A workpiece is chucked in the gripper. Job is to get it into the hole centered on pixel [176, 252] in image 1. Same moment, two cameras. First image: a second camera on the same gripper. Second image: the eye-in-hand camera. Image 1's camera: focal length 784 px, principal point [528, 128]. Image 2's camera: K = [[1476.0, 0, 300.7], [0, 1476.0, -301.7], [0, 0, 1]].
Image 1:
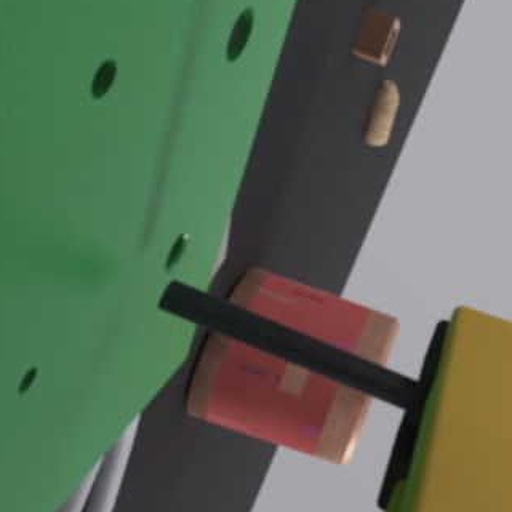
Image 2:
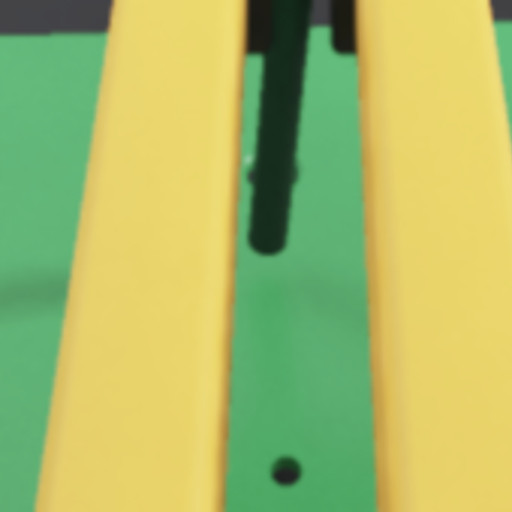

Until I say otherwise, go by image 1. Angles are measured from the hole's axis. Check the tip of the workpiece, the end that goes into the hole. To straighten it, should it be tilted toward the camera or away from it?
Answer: Away from it

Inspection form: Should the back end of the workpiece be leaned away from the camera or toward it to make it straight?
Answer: The back end should be leaned 2° toward the camera.

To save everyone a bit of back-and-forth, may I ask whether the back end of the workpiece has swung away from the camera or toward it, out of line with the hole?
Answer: Away

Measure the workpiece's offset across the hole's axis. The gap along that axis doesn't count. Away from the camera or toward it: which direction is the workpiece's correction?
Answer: Away from the camera.

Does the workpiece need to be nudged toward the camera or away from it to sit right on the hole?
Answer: Away from it

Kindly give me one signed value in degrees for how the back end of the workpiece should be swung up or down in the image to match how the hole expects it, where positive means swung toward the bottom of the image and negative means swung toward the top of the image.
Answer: -3°

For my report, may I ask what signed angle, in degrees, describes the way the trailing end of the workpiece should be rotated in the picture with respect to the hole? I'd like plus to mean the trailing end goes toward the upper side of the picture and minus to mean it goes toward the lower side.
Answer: +3°

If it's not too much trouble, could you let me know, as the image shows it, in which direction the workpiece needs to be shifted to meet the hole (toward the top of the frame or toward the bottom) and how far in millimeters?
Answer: Toward the top of the frame, 6 mm

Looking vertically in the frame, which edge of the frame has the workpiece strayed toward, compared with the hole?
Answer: The bottom edge

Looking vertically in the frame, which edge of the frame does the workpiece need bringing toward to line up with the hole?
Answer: The top edge
